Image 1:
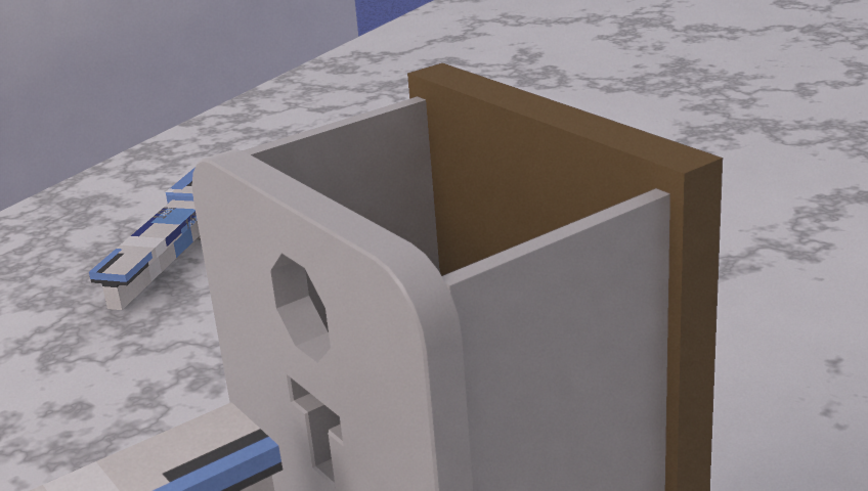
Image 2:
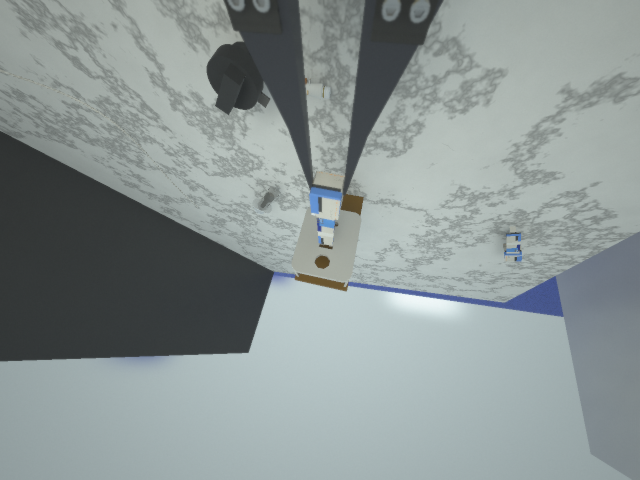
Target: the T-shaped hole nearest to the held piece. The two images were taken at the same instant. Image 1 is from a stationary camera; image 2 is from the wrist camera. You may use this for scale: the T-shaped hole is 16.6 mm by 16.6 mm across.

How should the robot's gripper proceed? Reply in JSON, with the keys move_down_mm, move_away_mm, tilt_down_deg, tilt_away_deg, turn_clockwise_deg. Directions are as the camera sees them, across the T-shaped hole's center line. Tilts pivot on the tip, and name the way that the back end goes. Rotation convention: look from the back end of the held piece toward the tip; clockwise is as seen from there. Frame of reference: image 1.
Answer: {"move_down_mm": 0.0, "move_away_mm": 0.0, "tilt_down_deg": 0, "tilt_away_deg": -1, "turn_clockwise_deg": 0}

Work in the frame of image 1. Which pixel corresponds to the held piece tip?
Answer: x=261, y=463

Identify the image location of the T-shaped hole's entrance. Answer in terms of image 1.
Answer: x=318, y=437

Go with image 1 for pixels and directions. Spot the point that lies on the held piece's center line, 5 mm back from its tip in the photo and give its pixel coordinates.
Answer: x=235, y=476

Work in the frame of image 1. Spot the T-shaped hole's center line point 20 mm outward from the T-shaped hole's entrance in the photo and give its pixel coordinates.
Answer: x=213, y=485

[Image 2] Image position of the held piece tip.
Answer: x=327, y=238

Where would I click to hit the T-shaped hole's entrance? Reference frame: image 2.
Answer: x=326, y=241

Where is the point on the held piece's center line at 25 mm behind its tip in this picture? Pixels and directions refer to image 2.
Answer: x=327, y=229

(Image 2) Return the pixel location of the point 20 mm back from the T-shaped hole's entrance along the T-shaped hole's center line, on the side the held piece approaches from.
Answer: x=326, y=235

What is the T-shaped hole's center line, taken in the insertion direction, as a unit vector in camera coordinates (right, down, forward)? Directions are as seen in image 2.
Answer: [0.01, 0.38, 0.92]

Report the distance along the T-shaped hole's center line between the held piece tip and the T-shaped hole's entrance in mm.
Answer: 11.1 mm

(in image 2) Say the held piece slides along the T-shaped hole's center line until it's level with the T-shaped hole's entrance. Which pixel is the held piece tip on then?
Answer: x=327, y=241

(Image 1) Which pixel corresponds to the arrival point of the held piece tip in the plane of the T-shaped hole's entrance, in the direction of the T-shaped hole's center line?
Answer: x=318, y=437

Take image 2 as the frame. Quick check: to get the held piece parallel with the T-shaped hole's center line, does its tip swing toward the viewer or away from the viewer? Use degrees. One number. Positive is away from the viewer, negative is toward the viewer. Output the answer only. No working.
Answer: 0.6

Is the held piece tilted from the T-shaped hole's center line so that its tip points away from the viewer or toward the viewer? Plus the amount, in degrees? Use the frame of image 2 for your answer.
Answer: 0.6 degrees toward
